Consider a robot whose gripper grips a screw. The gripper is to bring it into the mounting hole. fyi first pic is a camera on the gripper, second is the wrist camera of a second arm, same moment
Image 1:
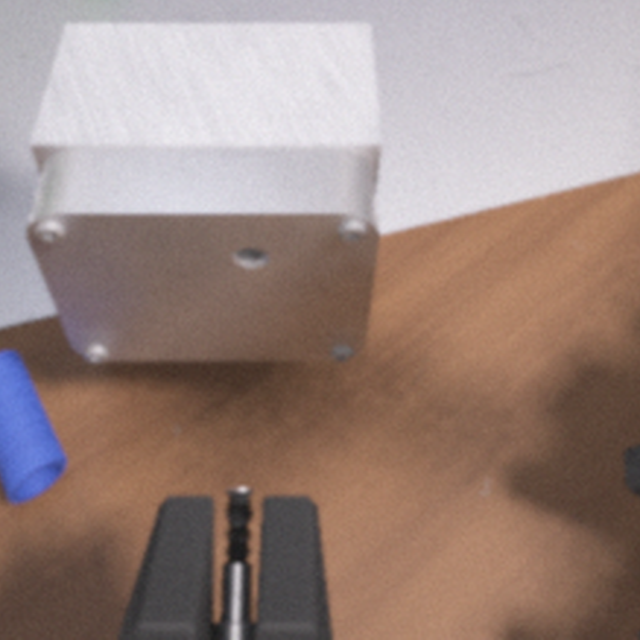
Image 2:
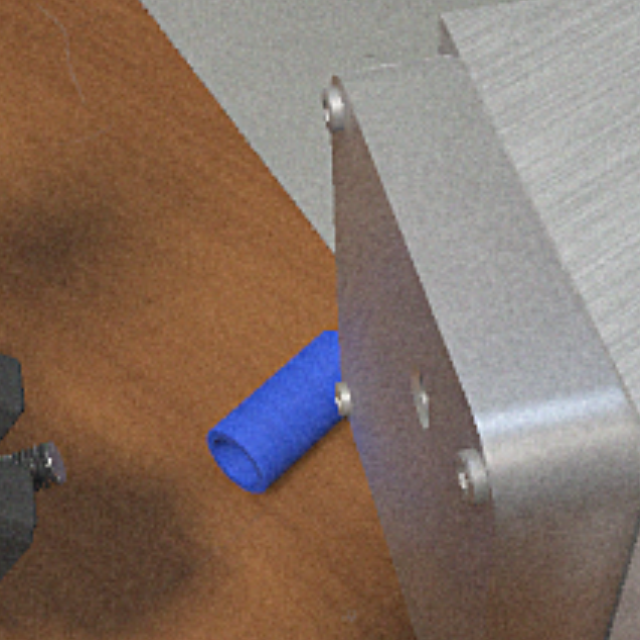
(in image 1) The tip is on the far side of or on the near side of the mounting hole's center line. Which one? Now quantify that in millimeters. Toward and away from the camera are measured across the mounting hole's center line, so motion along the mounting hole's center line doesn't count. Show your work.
Image 1: tip at (240, 490), mounting hole at (250, 258)
Image 2: tip at (57, 461), mounting hole at (419, 397)
Let g be the gap along the axis, d the offset away from image 1's camera, and s the offset to the right in image 1
s ≈ -0.1 mm
In image 1 it looks 34.8 mm out along the axis: 0.88 g + 0.47 d = 34.8
In image 2 it looks -0.8 mm across the axis (down is positive): 0.59 d + 0.81 s = -0.8
Solving: g = 40.2 mm, d = -1.2 mm
=> Near side, 1.2 mm

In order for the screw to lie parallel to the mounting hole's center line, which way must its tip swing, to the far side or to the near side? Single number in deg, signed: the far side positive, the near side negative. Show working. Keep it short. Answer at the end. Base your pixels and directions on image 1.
If it were straight, the screw would be seen about 75° from end-on
It's seen about 86° from end-on
Its rear end leans 86 - 75 = 11° to the far side, so its tip points to the near side
=> 11

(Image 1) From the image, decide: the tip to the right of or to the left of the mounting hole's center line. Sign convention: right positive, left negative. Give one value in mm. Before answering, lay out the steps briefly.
Tip at (240, 490), mounting hole at (250, 258)
Gap along the axis ≈ 40.1 mm
Pushed straight in, it lands at (250, 254)
Its miss has a component of 0.5 px left
Scale that way ≈ 5.0 px/mm
Offset = 0.5 / 5.0 = 0.1 mm
=> -0.1
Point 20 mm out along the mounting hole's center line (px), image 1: (246, 362)
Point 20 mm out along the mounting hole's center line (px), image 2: (243, 432)
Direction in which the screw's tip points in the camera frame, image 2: [0.95, -0.32, -0.04]
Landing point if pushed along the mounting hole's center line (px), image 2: (420, 389)
